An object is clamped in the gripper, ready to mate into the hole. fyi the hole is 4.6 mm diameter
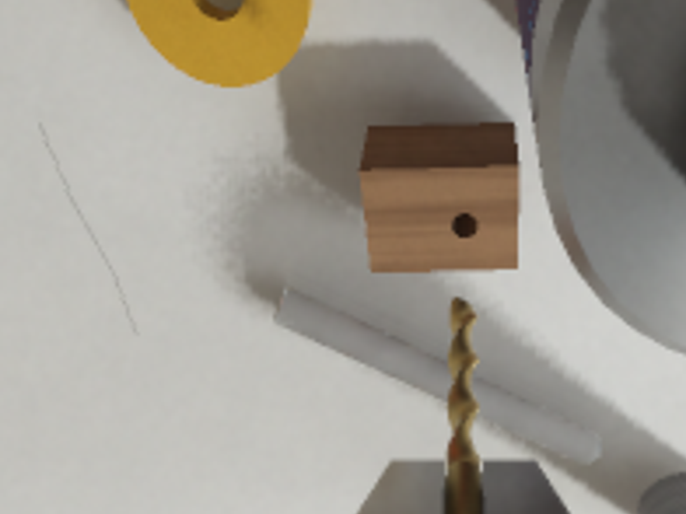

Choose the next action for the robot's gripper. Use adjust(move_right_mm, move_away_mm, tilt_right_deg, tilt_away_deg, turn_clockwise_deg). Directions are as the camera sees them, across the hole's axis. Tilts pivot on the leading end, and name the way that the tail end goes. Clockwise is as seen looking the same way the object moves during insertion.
adjust(0.1, 0.3, 0, 0, 0)

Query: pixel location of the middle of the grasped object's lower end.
(463, 307)

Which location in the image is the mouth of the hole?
(464, 225)

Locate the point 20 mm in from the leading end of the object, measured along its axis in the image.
(463, 384)

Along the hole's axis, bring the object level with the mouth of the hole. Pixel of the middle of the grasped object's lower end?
(464, 224)

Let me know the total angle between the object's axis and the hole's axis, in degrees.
0
